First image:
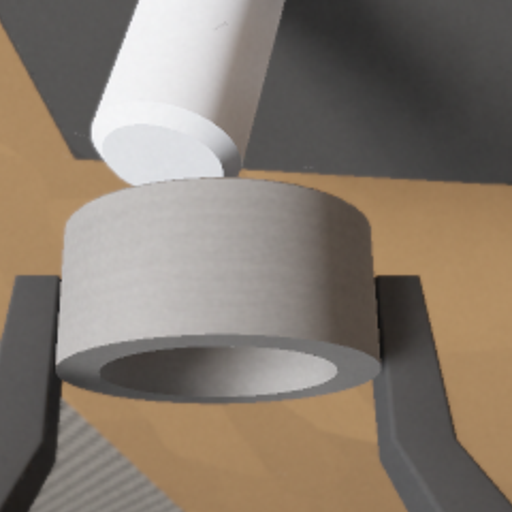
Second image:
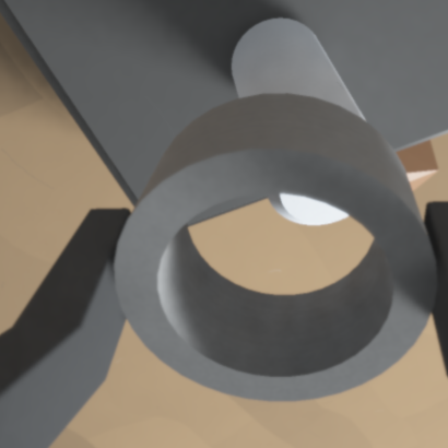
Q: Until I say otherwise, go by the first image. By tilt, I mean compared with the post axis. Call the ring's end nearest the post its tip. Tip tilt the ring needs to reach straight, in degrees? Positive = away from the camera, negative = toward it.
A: +8.6°
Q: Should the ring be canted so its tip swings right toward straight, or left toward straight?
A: Right
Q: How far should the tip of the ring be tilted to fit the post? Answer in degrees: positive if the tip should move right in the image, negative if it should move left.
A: +14.5°
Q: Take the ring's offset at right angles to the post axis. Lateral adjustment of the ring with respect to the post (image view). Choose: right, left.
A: Left
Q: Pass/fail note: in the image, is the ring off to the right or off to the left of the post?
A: Off to the right
